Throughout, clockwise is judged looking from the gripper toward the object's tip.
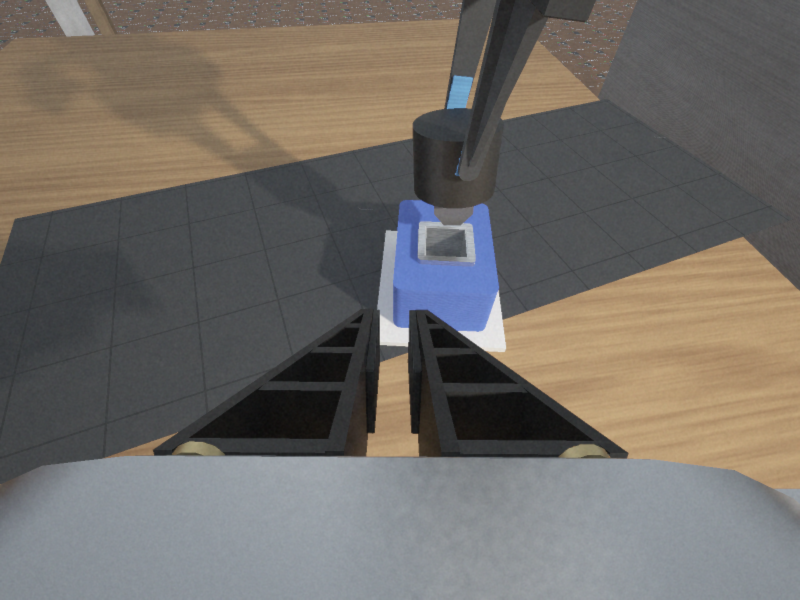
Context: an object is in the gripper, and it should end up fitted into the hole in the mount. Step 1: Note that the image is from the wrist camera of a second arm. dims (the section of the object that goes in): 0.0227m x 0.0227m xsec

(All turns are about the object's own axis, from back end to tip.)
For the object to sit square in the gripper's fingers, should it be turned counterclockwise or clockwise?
counterclockwise

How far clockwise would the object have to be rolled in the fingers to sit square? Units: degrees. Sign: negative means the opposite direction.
-9
